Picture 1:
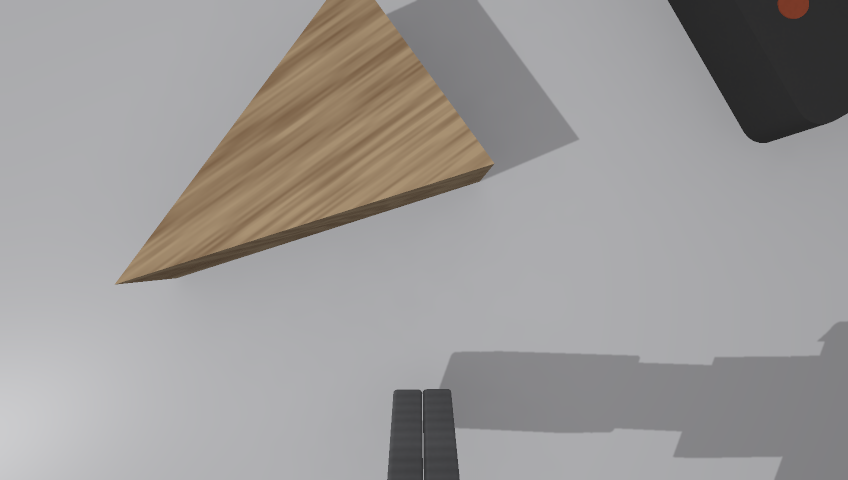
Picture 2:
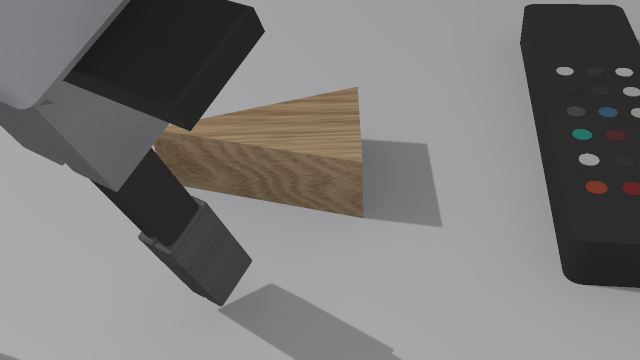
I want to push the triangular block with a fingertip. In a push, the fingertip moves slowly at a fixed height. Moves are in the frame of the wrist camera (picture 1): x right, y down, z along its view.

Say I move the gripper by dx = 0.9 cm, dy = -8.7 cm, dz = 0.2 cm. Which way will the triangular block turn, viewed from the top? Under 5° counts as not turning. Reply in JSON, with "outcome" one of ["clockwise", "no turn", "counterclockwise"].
{"outcome": "counterclockwise"}

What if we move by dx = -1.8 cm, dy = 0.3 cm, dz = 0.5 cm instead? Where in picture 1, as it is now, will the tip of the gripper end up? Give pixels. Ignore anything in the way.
(352, 423)
